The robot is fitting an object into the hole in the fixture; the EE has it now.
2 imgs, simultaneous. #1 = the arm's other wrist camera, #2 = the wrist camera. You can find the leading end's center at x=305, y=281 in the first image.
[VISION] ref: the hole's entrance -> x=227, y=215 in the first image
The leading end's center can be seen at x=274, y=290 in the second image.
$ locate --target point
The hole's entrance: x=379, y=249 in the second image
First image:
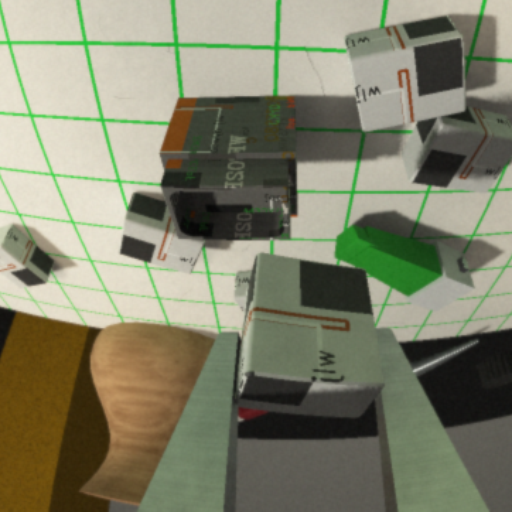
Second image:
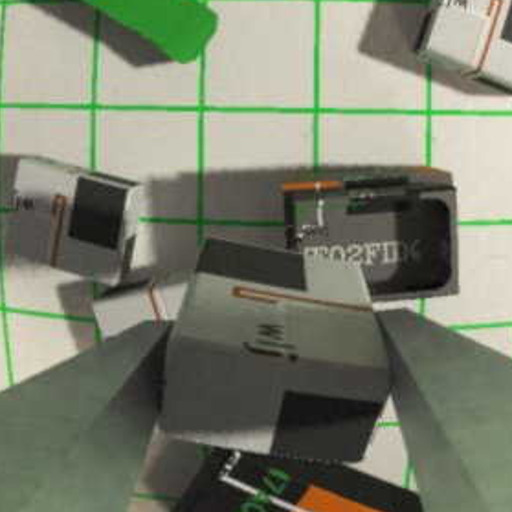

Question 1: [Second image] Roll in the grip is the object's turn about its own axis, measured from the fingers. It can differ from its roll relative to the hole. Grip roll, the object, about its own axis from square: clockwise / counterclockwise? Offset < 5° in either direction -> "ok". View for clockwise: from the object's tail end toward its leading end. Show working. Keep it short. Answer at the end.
Across its leading end, its midline runs from x=200, y=276 to x=348, y=302
Square in the fingers, that would run from x=199, y=293 to x=350, y=285
So it's rolled about 15° clockwise
So: clockwise
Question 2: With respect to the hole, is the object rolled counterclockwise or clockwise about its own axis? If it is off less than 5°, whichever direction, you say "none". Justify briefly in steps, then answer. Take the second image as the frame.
Across its leading end, its midline runs from x=200, y=276 to x=348, y=302
Matched to the hole, that would run from x=199, y=293 to x=350, y=285
So it's rolled about 15° clockwise
So: clockwise
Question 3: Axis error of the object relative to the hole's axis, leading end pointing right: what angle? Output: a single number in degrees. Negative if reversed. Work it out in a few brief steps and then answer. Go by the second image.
Leading end at x=274, y=290
30 mm back along its center line: x=272, y=407
If it were straight, that would be at x=266, y=366
The difference has a component of 5.2 px right
At about 9.26 px/mm, that's 5.2 / 9.26 = 0.6 mm
Its tail end leans asin(0.6 / 30) = 1° that way, so its leading end points left
So: -1
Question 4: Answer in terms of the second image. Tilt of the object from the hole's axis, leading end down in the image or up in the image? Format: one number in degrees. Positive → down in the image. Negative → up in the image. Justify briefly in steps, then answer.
Leading end at x=274, y=290
30 mm back along its center line: x=272, y=407
If it were straight, that would be at x=266, y=366
The difference has a component of 43.0 px down in the image
At about 7.98 px/mm, that's 43.0 / 7.98 = 5.4 mm
Its tail end leans asin(5.4 / 30) = 10° that way, so its leading end points up in the image
So: -10
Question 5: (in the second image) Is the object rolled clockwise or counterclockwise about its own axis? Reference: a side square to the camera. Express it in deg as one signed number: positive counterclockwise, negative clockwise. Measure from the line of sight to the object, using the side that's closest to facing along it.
-10
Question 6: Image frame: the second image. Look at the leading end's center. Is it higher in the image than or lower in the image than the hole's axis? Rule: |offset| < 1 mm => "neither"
lower
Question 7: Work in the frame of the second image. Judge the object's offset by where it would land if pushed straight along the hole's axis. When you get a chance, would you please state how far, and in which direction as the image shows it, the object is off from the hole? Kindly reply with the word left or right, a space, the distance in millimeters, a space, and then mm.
left 19.5 mm
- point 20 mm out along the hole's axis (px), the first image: x=220, y=280
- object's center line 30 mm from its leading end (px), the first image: x=307, y=398
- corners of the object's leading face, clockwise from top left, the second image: x=206, y=237, x=358, y=265, x=338, y=338, x=193, y=313
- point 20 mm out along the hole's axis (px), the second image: x=397, y=275
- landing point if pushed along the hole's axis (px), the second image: x=277, y=261
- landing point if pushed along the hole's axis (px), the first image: x=303, y=212
